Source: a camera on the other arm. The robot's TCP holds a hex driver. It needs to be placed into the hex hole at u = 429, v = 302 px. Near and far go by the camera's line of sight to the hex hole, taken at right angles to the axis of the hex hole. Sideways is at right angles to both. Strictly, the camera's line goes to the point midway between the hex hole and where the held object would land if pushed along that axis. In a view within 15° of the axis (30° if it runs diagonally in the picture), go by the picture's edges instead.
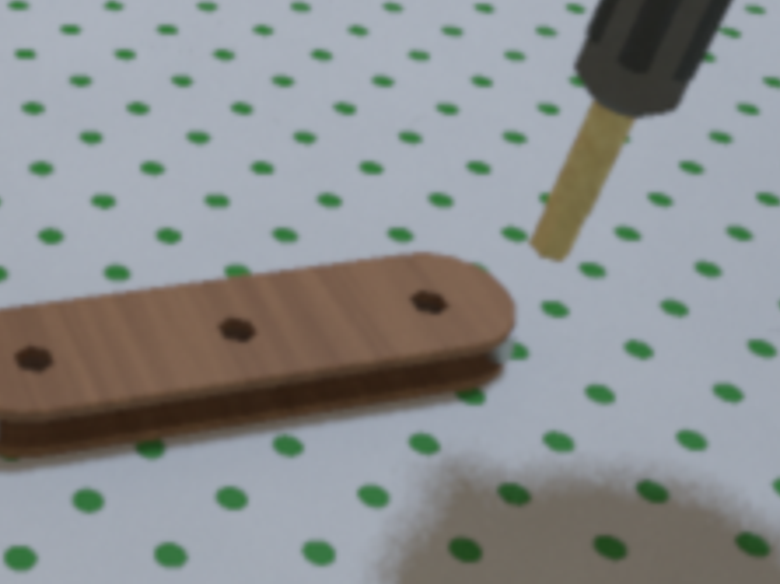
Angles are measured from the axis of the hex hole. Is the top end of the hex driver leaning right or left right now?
Right

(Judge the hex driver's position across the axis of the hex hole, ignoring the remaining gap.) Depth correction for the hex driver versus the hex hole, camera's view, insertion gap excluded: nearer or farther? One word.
farther

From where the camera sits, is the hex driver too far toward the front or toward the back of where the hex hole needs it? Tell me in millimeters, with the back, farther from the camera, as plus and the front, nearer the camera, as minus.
-23 mm

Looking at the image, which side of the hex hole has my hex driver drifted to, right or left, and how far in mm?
Right, 18 mm
